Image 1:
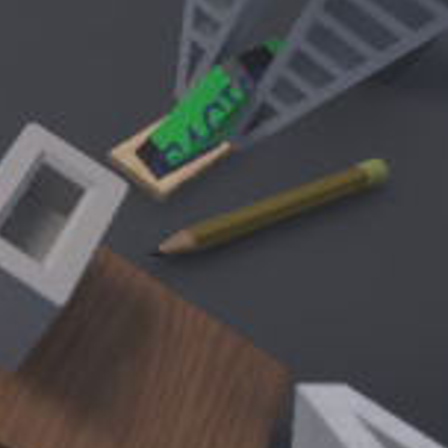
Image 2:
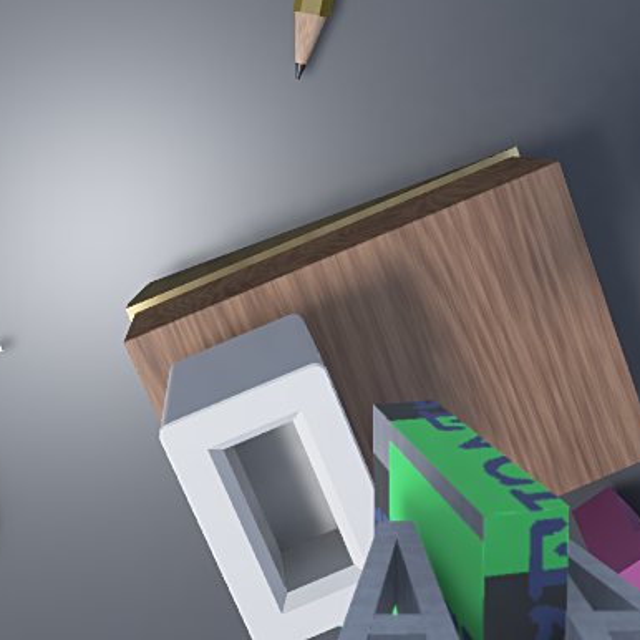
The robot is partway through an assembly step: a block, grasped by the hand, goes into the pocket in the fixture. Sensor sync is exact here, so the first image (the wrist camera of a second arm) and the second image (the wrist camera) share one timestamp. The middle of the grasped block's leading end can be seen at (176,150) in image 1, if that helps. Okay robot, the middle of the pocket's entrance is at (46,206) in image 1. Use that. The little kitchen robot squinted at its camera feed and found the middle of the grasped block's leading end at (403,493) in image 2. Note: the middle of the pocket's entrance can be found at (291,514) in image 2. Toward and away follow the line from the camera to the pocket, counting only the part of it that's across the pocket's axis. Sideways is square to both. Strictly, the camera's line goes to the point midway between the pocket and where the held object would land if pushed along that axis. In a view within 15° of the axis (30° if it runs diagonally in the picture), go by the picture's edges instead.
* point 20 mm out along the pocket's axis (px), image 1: (80,155)
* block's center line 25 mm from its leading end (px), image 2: (494,604)
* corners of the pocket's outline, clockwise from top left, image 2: (223,454), (294,425), (356,571), (288,600)
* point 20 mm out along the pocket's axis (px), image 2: (306,588)
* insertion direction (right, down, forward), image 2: [-0.07, -0.15, 0.99]
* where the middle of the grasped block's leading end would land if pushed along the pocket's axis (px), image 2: (361,414)
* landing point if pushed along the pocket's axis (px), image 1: (125,217)

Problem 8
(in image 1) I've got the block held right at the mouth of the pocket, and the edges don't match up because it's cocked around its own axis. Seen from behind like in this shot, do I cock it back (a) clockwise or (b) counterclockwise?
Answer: b

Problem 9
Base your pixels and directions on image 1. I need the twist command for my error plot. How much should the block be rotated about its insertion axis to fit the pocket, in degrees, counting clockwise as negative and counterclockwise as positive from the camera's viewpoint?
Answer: 21°

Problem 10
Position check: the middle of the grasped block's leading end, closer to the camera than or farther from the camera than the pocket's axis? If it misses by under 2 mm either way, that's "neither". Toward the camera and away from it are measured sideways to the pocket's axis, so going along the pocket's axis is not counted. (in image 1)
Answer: farther

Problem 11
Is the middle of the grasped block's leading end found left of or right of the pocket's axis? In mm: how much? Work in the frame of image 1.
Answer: right, 16.2 mm

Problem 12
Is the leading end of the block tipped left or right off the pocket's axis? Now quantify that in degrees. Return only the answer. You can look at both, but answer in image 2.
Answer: left, 6°

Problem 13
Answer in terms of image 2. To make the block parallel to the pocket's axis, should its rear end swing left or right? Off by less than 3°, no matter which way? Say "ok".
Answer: left
